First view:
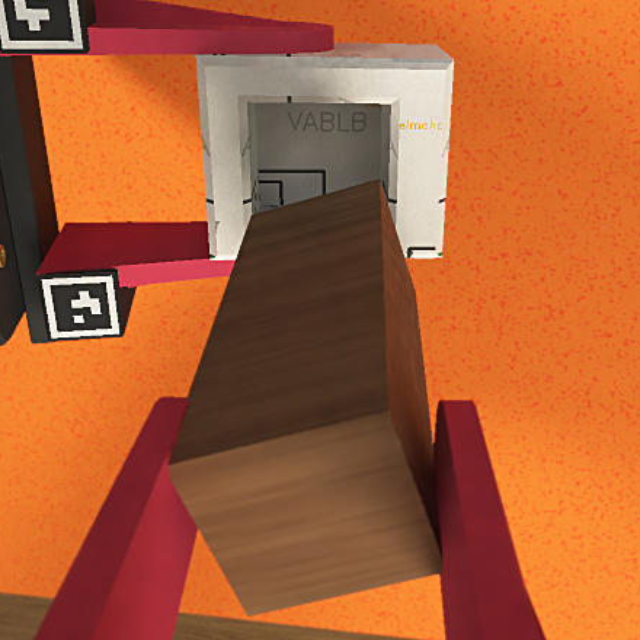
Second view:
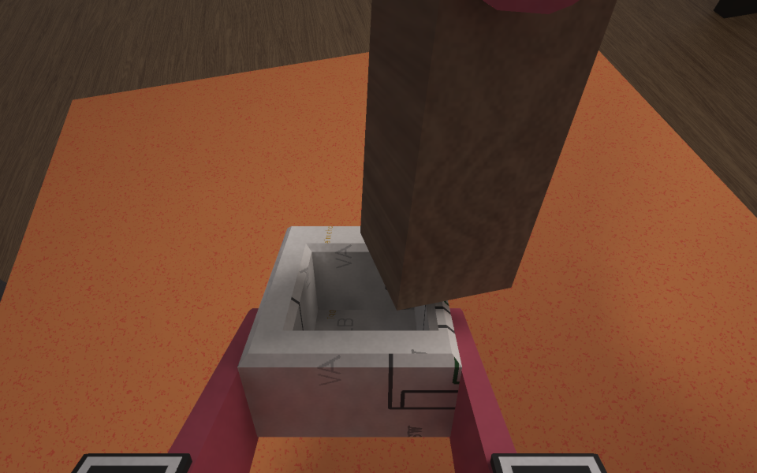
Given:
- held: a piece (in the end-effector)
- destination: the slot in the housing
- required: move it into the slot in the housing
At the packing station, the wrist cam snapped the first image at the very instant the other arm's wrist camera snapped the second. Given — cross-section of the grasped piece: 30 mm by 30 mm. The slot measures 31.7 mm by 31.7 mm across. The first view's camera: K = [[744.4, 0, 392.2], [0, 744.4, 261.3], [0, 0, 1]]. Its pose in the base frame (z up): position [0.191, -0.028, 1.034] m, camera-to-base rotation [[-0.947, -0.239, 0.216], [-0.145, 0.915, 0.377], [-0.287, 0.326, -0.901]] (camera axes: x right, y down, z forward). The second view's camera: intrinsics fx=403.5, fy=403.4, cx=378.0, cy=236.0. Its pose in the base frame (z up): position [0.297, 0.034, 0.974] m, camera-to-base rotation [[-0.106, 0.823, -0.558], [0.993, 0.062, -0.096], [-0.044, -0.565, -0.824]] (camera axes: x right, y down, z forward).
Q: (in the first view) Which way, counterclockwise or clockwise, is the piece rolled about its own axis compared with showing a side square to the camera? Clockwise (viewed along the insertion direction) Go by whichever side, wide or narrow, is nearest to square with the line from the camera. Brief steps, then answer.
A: Across its tip, its midline runs from [274, 271] to [398, 237]
Square to the camera, that would run from [270, 248] to [400, 260]
So it's rolled about 23° counterclockwise
So: Counterclockwise
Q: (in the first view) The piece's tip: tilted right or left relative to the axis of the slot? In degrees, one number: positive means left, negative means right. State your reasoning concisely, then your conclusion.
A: Tip at [336, 254]
50 mm back along its center line: [324, 384]
If it were straight, that would be at [345, 368]
The difference has a component of 21.6 px left
At about 5.9 px/mm, that's 21.6 / 5.9 = 3.7 mm
Its tail end leans asin(3.7 / 50) = 4° that way, so its tip points right
So: -4
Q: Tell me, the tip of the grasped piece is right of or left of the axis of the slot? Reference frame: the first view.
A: Right
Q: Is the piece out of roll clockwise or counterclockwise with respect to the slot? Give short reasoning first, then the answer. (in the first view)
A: Across its tip, its midline runs from [274, 271] to [398, 237]
Matched to the slot, that would run from [270, 253] to [401, 255]
So it's rolled about 18° counterclockwise
So: Counterclockwise
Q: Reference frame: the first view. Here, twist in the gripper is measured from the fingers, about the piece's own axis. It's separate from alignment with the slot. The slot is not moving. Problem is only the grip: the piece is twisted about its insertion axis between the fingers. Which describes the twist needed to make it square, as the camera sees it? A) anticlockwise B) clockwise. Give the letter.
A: B
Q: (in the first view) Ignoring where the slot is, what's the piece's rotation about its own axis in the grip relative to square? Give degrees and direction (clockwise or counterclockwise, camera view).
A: 18° counterclockwise
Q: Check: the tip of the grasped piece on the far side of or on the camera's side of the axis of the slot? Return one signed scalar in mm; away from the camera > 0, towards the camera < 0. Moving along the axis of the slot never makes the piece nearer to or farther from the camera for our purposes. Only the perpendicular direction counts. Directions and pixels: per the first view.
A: 17.9
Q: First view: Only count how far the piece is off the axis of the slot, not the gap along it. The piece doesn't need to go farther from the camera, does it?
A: No, it doesn't.
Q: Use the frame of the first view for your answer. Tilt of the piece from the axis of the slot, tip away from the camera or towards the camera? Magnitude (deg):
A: 4° towards
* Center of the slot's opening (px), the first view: [320, 174]
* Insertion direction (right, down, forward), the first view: [-0.10, -0.39, 0.91]
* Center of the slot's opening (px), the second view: [363, 280]
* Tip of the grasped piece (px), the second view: [430, 258]
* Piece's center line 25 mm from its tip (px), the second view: [446, 174]
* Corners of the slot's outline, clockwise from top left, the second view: [311, 246], [418, 246], [430, 325], [291, 325]
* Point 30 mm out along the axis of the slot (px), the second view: [360, 175]
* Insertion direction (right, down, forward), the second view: [0.00, 0.84, 0.55]
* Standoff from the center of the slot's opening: 4.7 mm
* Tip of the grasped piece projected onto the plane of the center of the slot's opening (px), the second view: [429, 272]
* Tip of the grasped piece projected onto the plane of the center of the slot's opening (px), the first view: [335, 247]
